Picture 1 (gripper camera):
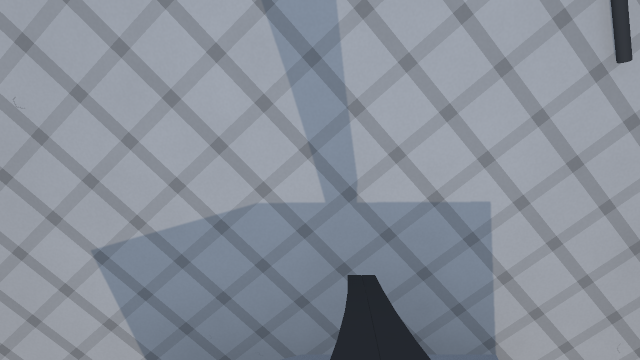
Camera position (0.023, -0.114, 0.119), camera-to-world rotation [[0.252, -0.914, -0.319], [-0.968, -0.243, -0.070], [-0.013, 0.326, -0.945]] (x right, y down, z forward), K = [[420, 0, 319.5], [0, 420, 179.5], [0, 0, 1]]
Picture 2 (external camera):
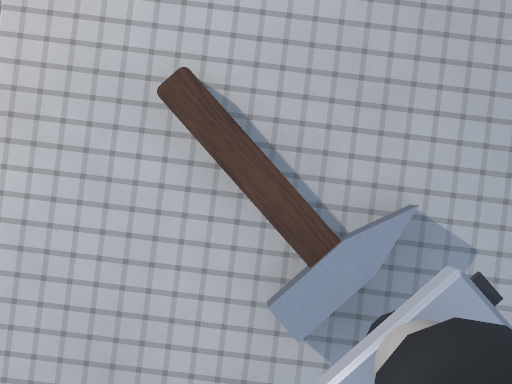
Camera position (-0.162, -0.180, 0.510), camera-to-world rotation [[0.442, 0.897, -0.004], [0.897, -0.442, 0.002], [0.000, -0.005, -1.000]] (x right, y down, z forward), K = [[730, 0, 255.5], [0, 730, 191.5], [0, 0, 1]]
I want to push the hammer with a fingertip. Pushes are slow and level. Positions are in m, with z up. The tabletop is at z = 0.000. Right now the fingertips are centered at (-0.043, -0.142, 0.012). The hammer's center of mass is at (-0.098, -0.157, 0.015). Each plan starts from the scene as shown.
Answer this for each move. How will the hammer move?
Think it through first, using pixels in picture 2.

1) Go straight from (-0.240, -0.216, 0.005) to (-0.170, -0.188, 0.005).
Center of mass: (328, 265)
Path: (160, 117) to (240, 189)
Looking along the push, its line passes 0.001 m right of the center of mass.
That leaves almost no lever to turn it.
Answer: It slides along with almost no turn.

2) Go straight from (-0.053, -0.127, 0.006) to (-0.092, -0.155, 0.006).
Center of mass: (328, 265)
Path: (395, 303) to (333, 270)
Looking along the push, its line passes 0.001 m left of the center of mass.
That leaves almost no lever to turn it.
Answer: It slides along with almost no turn.
